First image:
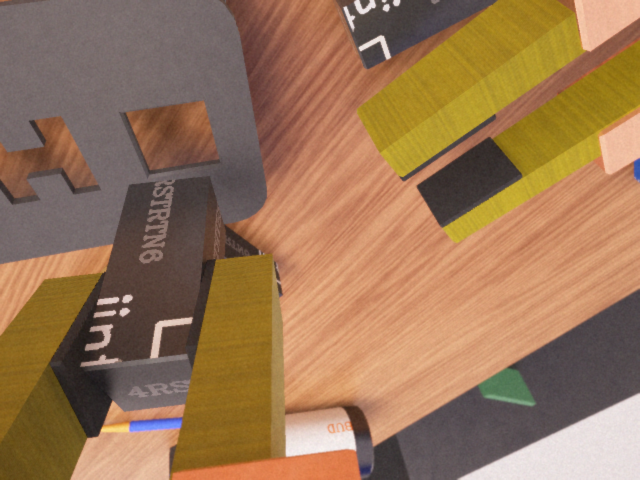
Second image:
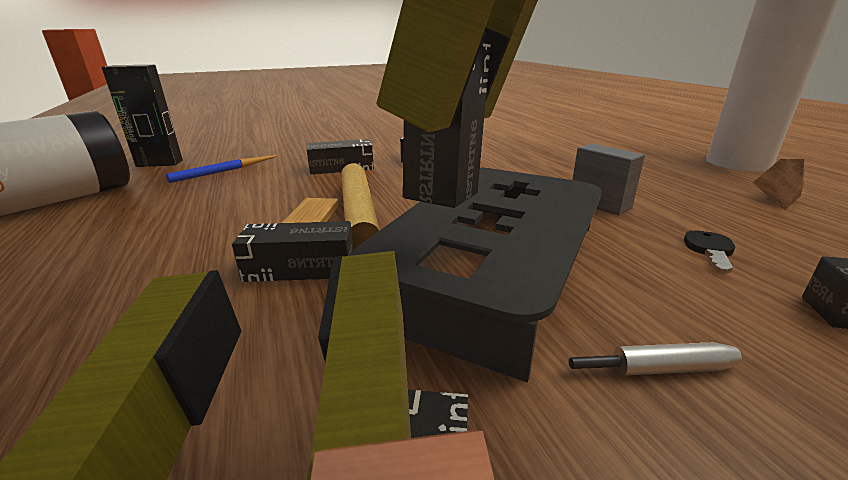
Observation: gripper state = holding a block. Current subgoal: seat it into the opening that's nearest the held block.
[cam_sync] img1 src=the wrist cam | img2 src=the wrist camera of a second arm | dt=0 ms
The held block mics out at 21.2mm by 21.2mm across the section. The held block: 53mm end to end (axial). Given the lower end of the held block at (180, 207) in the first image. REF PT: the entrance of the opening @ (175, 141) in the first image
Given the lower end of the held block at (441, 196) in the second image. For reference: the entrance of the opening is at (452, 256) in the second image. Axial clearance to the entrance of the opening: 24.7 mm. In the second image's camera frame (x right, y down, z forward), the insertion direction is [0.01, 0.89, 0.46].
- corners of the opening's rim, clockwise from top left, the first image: (123, 114), (203, 102), (220, 164), (149, 176)
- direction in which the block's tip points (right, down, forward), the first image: [-0.11, -0.74, 0.67]
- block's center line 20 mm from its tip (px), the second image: (443, 142)
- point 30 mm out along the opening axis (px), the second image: (454, 185)
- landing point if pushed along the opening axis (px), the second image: (440, 253)
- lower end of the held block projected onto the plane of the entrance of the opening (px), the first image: (180, 155)
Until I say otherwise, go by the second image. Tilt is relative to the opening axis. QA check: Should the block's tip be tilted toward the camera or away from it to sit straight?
The tip should be tilted 5° away from the camera.
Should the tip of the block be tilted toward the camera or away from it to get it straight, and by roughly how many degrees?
Away from the camera, 5°
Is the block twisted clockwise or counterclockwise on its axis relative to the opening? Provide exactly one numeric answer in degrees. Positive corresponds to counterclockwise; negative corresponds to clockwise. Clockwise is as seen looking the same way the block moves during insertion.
0
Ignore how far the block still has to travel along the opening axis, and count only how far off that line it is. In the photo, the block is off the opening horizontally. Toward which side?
The left side
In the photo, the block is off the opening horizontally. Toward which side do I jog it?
The right side
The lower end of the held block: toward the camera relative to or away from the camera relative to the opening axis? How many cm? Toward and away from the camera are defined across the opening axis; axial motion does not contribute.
away, 0.20 cm
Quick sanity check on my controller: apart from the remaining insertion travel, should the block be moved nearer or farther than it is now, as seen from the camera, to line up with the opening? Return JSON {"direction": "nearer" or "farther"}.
{"direction": "nearer"}
